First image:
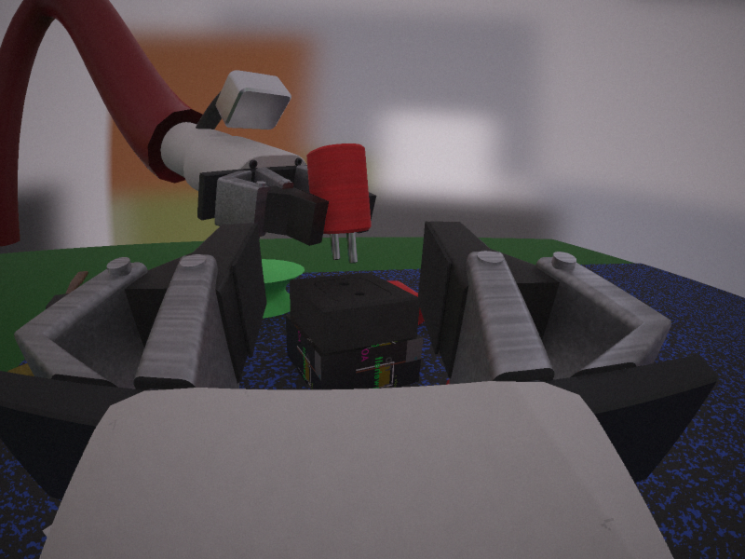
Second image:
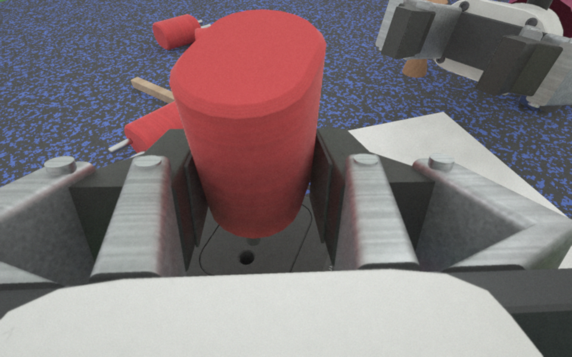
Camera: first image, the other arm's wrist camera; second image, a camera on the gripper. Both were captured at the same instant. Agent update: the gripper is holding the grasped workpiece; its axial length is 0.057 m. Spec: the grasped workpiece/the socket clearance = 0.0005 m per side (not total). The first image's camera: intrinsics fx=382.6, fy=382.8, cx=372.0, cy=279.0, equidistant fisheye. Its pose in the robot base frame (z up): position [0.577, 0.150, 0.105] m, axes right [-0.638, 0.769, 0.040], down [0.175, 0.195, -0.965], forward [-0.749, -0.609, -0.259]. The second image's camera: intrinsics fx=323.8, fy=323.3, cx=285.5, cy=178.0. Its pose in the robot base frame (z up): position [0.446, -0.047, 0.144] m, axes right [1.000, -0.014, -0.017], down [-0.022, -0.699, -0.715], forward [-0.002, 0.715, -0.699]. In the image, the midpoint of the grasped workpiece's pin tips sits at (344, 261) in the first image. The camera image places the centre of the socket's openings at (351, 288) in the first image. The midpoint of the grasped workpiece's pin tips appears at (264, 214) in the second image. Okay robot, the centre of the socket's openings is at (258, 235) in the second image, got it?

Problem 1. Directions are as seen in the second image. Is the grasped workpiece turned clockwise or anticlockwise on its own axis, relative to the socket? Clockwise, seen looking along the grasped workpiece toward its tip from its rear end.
anticlockwise

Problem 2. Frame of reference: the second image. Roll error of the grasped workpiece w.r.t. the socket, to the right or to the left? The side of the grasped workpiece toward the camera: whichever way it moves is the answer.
right

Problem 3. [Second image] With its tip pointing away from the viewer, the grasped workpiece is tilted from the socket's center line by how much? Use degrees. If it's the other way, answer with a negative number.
8

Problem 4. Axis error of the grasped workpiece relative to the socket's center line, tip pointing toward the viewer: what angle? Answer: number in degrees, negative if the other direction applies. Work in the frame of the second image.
-8

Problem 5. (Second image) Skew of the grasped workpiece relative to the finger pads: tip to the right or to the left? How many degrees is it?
2° right

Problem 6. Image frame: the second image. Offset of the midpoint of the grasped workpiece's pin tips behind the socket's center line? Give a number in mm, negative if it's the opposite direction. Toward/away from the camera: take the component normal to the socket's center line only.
-3

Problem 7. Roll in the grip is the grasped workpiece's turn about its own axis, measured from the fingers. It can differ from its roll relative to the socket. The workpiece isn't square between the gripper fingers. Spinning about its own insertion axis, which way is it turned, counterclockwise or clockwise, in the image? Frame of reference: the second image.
clockwise

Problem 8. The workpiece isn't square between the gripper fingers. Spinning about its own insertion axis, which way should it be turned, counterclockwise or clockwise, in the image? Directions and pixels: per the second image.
counterclockwise

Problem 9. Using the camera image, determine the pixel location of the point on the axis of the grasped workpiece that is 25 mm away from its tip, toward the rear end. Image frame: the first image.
(340, 212)

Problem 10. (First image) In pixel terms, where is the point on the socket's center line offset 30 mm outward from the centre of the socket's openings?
(353, 231)

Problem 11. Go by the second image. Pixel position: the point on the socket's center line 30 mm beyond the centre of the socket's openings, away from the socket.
(250, 175)

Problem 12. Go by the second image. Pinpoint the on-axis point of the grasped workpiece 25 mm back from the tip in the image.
(260, 164)

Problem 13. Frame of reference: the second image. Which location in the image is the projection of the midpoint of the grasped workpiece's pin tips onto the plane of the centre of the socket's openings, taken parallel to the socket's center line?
(267, 241)

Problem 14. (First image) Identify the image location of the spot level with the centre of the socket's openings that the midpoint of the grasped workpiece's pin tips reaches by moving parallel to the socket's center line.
(343, 288)
